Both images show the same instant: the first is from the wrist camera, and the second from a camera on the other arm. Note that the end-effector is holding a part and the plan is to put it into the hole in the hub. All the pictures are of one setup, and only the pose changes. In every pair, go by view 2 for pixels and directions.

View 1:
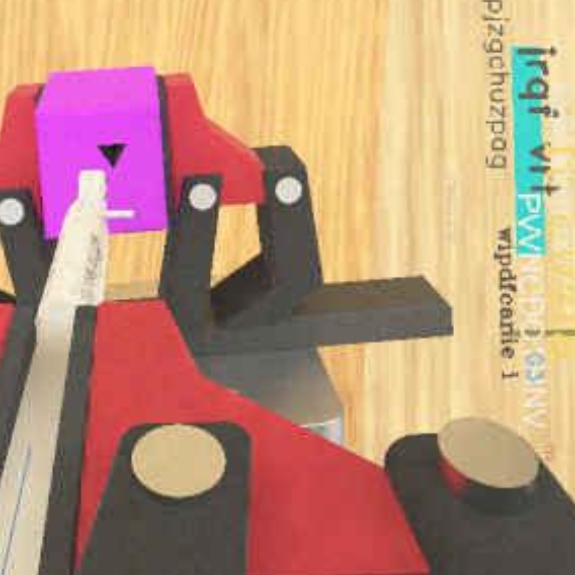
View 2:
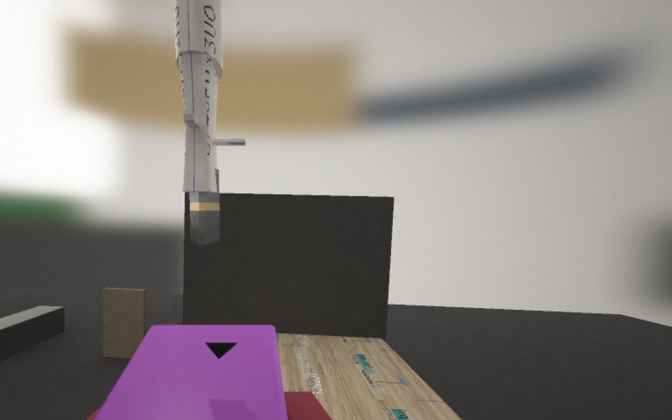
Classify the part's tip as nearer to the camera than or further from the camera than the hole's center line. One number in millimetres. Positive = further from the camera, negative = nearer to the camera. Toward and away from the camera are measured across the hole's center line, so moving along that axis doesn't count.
+1
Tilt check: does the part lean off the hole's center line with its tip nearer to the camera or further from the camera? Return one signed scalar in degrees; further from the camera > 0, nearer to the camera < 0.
-7.1
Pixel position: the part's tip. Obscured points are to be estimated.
(203, 243)

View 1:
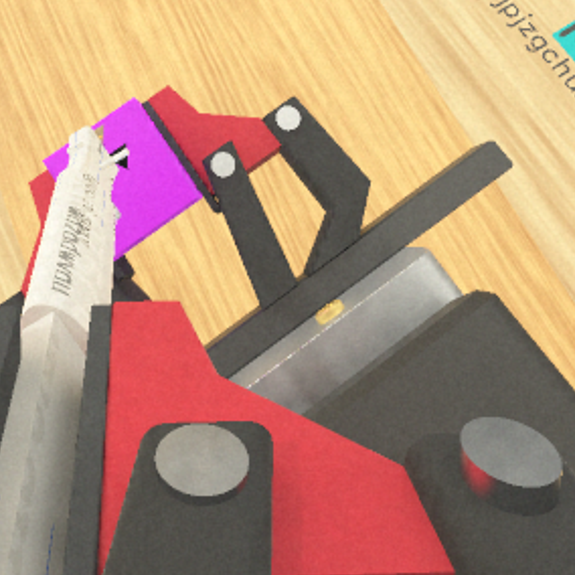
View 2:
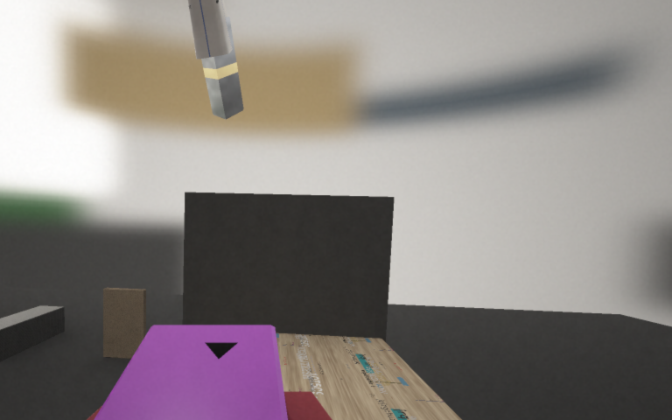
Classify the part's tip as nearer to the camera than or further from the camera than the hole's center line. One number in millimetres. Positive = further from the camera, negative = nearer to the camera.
+2
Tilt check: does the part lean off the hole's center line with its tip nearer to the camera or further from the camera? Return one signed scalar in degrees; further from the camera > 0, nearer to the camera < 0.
+19.9
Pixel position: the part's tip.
(227, 114)

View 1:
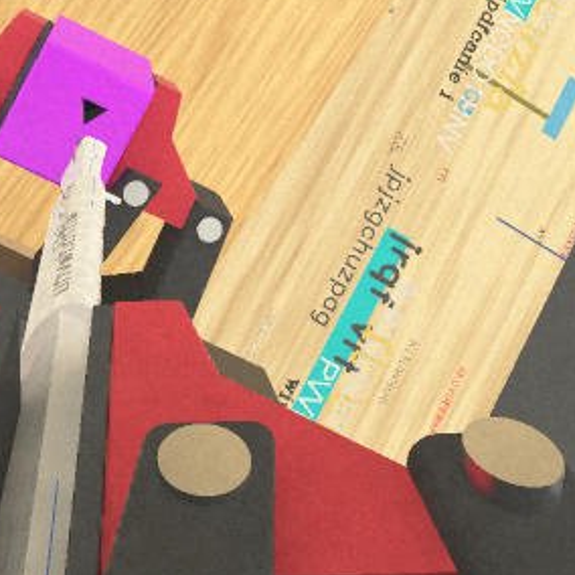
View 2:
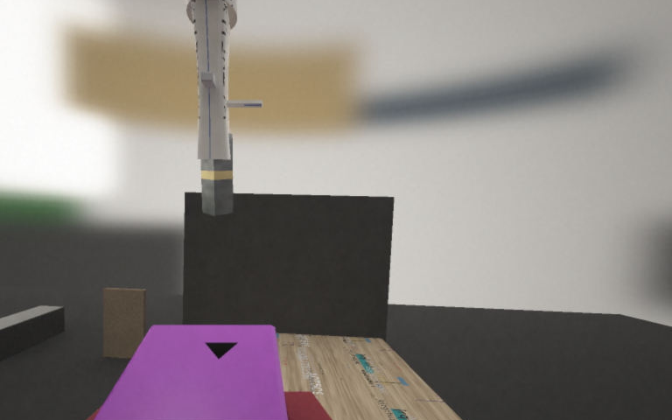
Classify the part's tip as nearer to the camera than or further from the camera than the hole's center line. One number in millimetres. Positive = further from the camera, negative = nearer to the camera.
0
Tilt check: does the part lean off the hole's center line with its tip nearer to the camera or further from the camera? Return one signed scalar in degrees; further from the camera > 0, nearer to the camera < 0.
0.0
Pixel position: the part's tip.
(216, 213)
